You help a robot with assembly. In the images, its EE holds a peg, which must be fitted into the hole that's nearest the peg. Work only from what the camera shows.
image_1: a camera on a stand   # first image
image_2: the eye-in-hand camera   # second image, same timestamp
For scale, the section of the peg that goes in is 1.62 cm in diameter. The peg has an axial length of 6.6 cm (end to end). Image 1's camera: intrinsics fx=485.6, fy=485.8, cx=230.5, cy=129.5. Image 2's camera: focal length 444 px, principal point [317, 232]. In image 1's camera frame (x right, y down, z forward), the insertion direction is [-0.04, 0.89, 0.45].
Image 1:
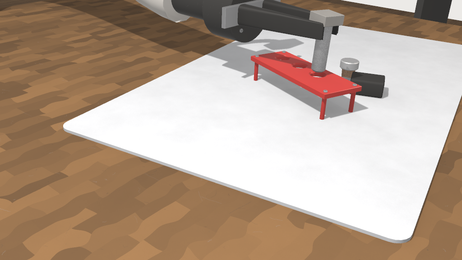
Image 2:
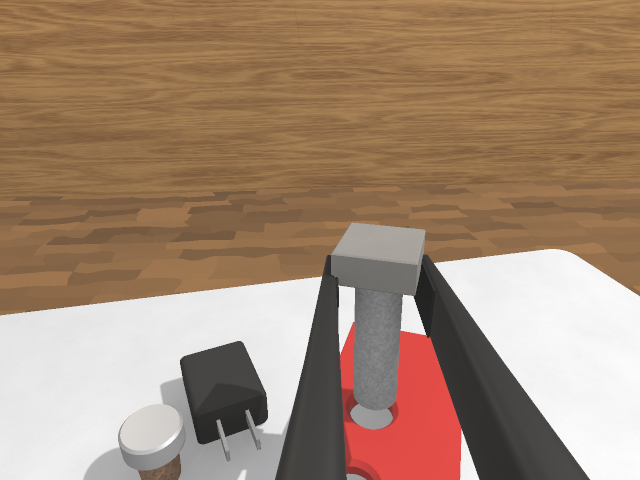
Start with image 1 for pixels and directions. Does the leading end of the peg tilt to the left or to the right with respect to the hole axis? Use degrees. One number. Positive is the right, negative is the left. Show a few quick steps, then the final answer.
Leading end at [317, 70]
50 mm back along its center line: [325, 27]
If it were straight, that would be at [323, 27]
The difference has a component of 1.8 px to the right
At about 0.93 px/mm, that's 1.8 / 0.93 = 1.9 mm
Its rear end leans asin(1.9 / 50) = 2° that way, so its leading end points to the left
Answer: -2

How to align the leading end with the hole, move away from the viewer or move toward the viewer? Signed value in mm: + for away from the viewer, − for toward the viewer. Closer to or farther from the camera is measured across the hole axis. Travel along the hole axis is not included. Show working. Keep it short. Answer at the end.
Image 1: leading end at [317, 70], hole at [317, 74]
Image 2: leading end at [374, 398], hole at [371, 407]
Let g be the gap along the axis, d the offset away from image 1's camera, and s the offset to the right in image 1
s ≈ -0.1 mm
In image 1 it looks 4.1 mm out along the axis: 0.94 g + 0.33 d = 4.1
In image 2 it looks 0.9 mm across the axis (right is positive): -0.78 d - 0.63 s = 0.9
Solving: g = 4.7 mm, d = -1.1 mm
Answer: 1.1

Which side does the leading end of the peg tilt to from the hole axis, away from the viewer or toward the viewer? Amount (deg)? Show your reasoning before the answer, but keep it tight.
If it were straight, the peg would be seen about 71° from end-on
It's seen about 71° from end-on
Its rear end leans 71 - 71 = 0°
Answer: 0°

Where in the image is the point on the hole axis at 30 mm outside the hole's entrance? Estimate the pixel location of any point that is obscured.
[320, 48]

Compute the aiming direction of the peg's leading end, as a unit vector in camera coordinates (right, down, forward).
[-0.07, 0.89, 0.46]

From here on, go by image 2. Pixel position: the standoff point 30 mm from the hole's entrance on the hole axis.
[375, 346]

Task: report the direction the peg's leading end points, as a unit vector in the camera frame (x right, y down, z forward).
[0.02, 0.92, 0.40]

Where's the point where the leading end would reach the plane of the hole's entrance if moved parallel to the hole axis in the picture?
[374, 407]

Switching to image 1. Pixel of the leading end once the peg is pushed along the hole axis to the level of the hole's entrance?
[317, 74]
